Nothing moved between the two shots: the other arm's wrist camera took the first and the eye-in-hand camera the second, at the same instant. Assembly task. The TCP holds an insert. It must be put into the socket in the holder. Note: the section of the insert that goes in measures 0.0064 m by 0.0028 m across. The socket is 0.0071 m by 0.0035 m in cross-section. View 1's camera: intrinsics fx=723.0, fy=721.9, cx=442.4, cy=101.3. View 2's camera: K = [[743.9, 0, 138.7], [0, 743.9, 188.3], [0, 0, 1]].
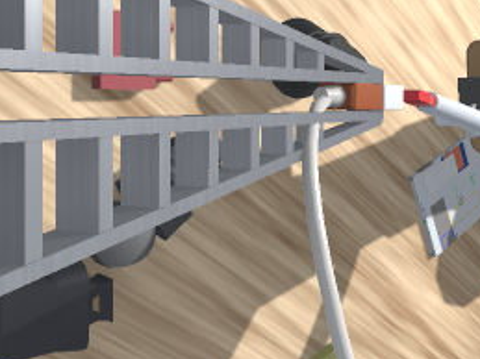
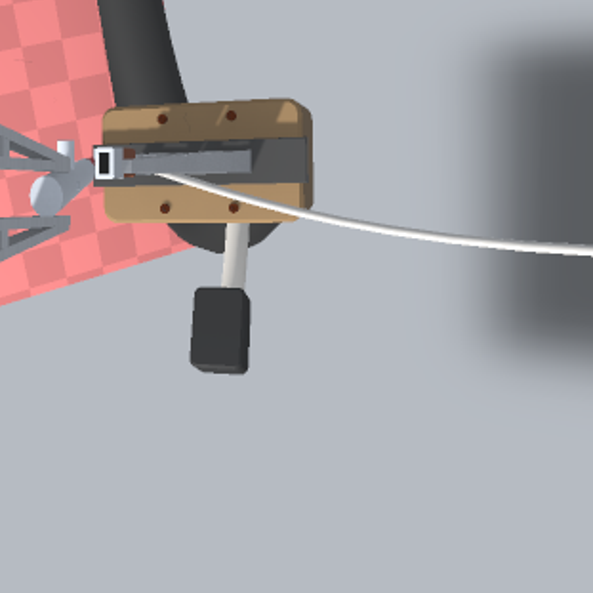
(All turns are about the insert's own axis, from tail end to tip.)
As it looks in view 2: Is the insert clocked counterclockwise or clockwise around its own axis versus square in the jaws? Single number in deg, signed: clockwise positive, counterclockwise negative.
-1
